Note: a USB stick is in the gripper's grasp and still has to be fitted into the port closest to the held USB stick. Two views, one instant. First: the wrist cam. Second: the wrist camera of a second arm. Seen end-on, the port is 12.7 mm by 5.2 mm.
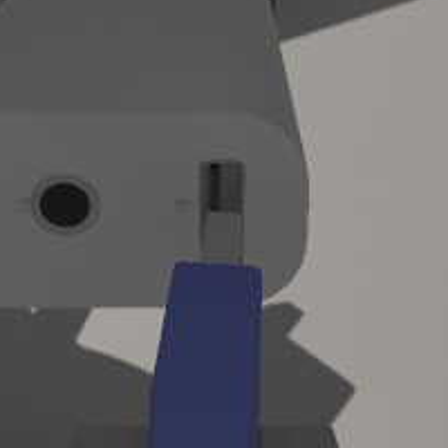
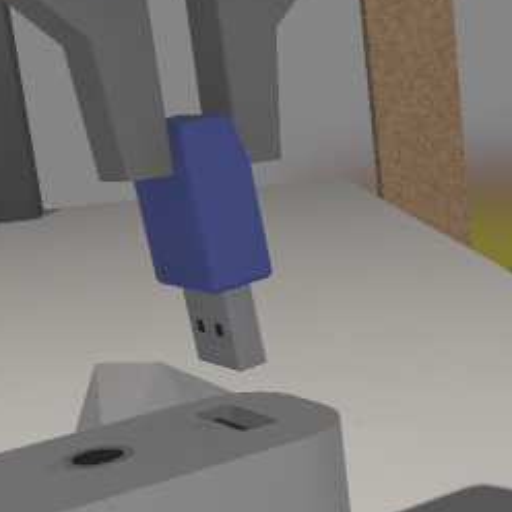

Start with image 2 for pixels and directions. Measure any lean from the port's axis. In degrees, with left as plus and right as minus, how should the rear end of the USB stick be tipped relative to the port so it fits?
-5°
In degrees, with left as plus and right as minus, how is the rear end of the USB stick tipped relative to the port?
+5°
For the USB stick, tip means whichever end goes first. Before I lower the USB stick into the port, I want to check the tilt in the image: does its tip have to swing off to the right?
No
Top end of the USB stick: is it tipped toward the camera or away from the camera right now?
toward
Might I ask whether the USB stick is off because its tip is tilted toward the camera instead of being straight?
No
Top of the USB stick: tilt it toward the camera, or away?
Away
